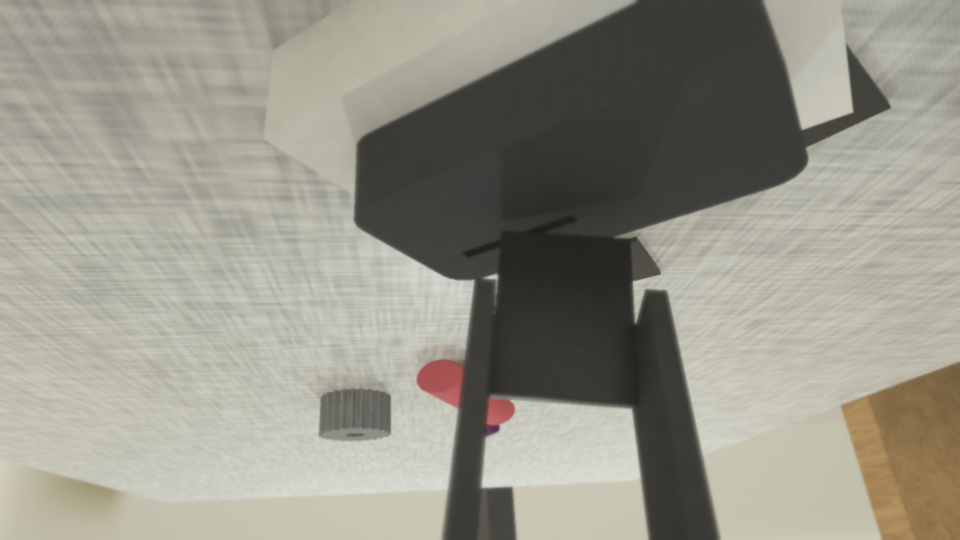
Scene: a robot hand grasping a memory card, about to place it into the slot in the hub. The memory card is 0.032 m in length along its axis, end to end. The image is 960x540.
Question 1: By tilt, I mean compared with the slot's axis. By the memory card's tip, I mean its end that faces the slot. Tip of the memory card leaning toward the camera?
No

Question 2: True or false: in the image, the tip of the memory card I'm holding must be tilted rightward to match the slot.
False

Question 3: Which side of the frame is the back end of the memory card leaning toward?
Left

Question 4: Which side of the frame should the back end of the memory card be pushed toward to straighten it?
Right

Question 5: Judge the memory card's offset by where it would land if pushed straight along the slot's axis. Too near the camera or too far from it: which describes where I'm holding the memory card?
Too near the camera.

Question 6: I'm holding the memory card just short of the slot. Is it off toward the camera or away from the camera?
It's off toward the camera.

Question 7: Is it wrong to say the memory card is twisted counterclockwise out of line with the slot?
Yes

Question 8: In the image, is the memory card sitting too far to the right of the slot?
Yes
